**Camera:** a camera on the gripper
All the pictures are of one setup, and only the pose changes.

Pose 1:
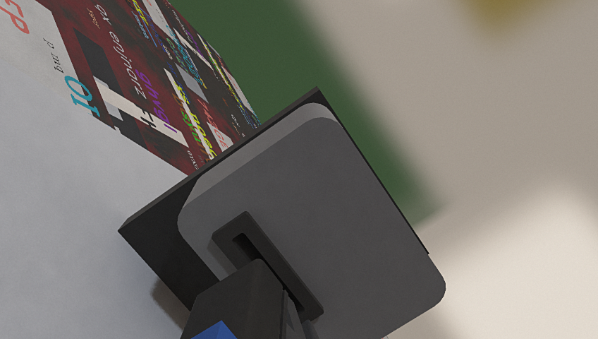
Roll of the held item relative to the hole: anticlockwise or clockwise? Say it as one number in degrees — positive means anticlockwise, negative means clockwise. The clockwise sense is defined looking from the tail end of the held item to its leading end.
1
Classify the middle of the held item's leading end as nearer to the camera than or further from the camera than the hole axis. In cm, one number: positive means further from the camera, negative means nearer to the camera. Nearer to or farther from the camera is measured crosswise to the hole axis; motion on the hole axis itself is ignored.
0.67
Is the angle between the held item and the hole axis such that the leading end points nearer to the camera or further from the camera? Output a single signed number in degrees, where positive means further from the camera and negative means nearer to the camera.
1
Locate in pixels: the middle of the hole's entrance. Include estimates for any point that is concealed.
(269, 276)
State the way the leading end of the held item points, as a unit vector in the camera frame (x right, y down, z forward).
[-0.20, -0.26, 0.94]

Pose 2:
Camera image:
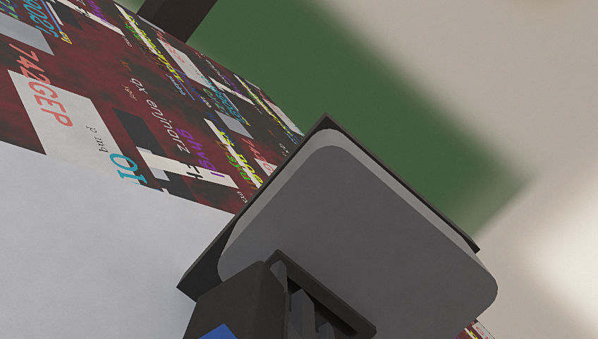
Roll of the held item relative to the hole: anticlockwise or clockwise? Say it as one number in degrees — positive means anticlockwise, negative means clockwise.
-16
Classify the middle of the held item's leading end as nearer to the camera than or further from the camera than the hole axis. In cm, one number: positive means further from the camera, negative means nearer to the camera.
-0.45
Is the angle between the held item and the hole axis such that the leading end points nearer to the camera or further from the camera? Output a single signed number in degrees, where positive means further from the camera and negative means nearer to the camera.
-2
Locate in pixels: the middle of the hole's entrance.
(314, 306)
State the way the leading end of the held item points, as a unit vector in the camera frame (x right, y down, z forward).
[0.00, -0.28, 0.96]

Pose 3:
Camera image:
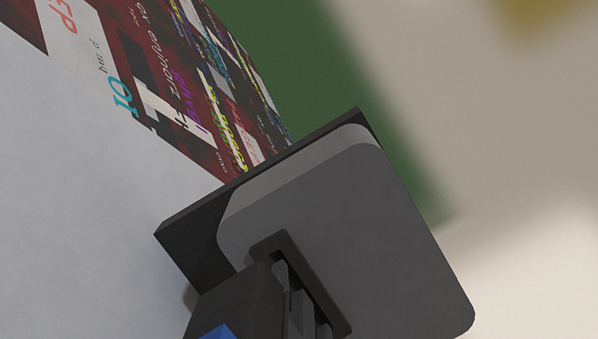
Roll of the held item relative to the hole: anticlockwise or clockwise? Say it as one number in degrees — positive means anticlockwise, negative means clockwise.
0
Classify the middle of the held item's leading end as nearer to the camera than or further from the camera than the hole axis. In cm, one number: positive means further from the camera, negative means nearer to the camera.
0.02
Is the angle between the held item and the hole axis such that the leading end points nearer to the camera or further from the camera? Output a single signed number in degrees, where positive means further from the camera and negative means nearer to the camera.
0
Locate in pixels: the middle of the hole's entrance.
(301, 293)
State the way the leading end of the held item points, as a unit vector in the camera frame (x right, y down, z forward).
[0.00, -0.28, 0.96]

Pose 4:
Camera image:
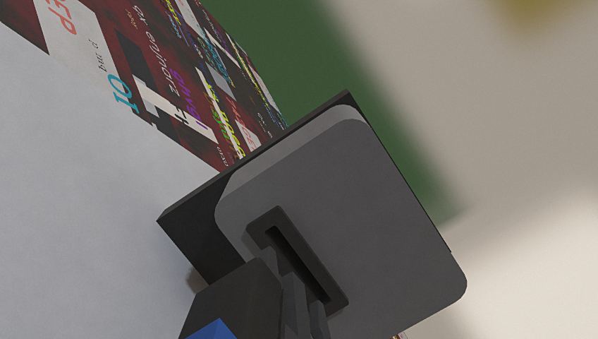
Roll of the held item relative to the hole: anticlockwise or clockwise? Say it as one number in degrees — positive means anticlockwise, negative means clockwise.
0
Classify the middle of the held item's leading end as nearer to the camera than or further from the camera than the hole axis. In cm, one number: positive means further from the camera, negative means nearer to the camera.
-0.20
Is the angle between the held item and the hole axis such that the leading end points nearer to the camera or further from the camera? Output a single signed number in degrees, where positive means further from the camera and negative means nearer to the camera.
-11
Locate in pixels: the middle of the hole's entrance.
(298, 267)
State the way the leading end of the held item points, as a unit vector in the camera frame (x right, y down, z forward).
[-0.07, -0.46, 0.88]

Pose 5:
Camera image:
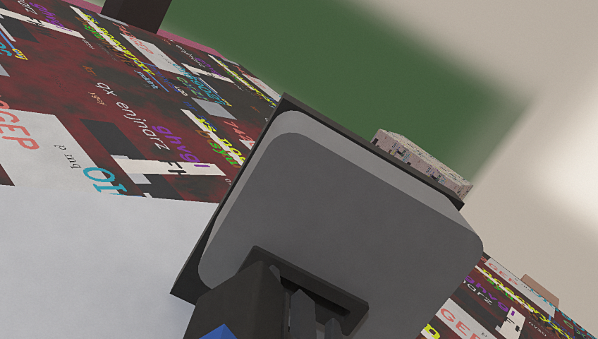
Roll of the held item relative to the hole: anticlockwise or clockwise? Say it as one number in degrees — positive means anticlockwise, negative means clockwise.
-14
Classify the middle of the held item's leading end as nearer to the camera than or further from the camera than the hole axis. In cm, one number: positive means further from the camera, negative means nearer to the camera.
0.00
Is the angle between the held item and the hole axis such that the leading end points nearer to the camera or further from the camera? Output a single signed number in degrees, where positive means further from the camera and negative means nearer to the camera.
3
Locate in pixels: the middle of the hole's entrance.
(302, 294)
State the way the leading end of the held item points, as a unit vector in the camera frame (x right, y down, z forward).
[0.00, -0.28, 0.96]
